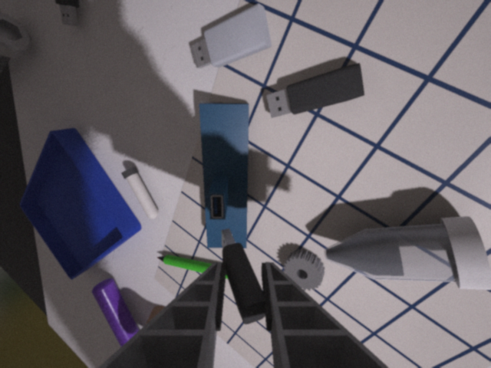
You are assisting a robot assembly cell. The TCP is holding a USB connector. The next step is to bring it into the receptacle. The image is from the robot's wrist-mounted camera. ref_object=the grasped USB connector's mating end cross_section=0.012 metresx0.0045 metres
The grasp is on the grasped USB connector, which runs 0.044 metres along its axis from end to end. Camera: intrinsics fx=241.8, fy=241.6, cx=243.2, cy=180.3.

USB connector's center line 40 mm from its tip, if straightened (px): (218, 296)
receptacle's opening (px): (217, 206)
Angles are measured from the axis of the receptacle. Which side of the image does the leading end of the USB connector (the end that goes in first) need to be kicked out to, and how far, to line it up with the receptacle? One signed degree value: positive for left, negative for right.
-21°
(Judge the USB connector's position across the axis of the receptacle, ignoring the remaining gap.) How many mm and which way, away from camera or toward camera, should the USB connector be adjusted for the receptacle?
16.1 mm toward the camera.
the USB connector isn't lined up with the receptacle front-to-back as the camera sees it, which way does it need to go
forward, toward the camera
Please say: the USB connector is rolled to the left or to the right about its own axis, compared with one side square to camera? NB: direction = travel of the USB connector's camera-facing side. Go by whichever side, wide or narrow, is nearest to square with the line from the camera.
right
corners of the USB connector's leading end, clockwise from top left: (221, 229), (229, 227), (229, 243), (221, 245)
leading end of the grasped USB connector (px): (225, 236)
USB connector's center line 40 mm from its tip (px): (251, 303)
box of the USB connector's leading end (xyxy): [221, 227, 229, 245]
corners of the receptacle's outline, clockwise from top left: (212, 196), (221, 196), (221, 217), (213, 216)
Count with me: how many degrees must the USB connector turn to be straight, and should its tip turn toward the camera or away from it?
7 degrees, away from the camera.
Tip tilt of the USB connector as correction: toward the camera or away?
As correction, the tip should be tilted 7° away from the camera.
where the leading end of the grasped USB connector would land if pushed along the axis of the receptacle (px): (225, 234)
